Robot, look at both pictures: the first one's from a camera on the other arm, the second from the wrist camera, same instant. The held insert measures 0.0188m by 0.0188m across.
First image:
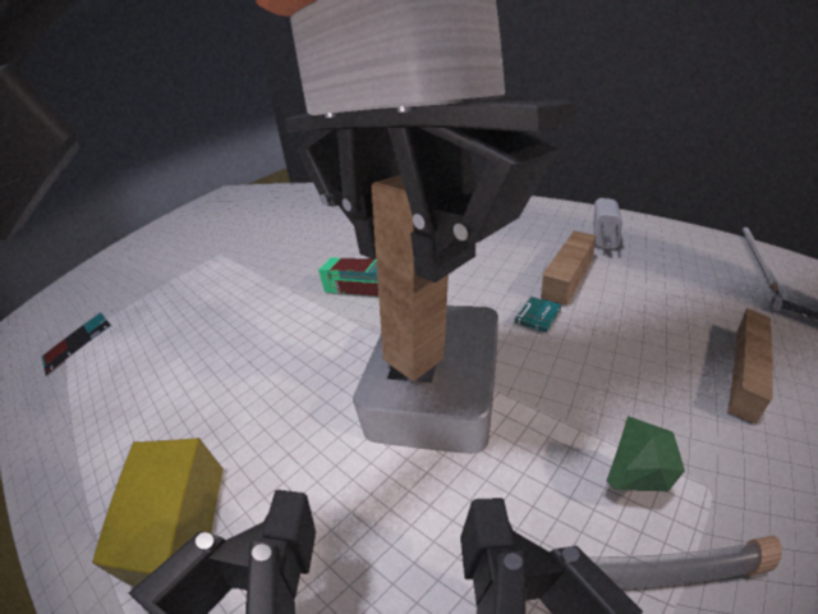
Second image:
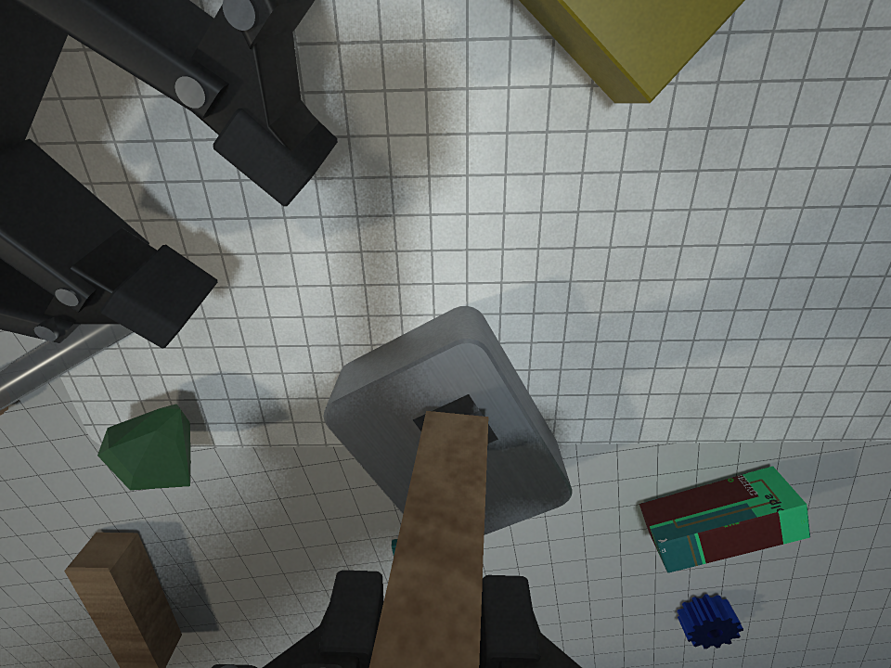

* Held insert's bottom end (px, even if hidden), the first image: [413, 360]
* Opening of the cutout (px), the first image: [413, 365]
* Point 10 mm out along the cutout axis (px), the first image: [411, 348]
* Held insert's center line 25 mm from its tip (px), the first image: [413, 315]
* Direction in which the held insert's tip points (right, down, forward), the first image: [0.02, 0.80, 0.60]
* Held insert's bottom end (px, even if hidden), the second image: [456, 435]
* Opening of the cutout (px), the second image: [455, 429]
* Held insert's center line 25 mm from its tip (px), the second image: [447, 500]
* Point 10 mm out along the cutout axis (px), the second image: [456, 451]
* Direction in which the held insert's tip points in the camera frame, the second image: [0.11, -0.50, 0.86]
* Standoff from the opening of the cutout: 3 mm
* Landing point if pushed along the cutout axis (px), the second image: [455, 429]
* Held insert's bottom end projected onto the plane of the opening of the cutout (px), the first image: [413, 365]
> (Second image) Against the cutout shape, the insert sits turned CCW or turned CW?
CW
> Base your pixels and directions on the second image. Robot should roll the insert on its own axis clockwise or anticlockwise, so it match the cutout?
anticlockwise
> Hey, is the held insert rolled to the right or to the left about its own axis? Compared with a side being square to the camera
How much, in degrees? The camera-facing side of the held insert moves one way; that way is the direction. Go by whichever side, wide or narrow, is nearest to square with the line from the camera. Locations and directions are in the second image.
3° left
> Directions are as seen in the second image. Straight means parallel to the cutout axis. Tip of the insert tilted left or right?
Right
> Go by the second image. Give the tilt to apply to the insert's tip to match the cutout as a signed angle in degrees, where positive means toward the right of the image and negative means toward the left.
-6°
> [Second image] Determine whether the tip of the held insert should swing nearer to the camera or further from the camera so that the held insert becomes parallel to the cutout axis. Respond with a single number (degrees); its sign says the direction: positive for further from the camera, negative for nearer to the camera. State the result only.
3
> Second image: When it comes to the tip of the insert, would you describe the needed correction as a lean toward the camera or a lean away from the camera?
Away
